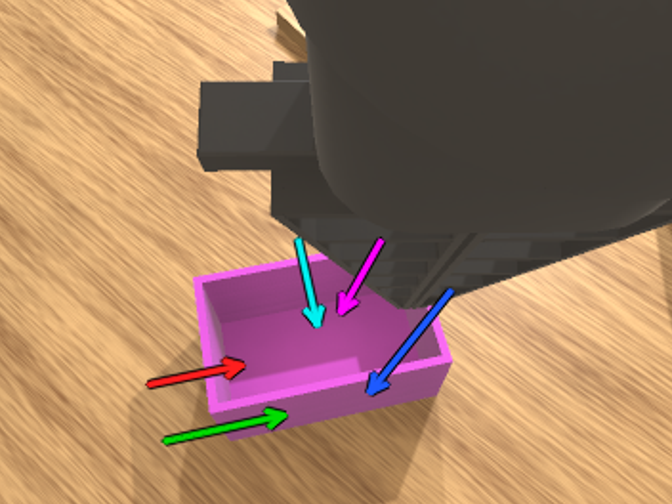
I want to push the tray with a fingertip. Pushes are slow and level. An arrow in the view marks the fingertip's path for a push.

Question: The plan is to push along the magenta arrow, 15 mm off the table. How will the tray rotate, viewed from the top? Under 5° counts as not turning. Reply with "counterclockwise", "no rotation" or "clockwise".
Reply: clockwise
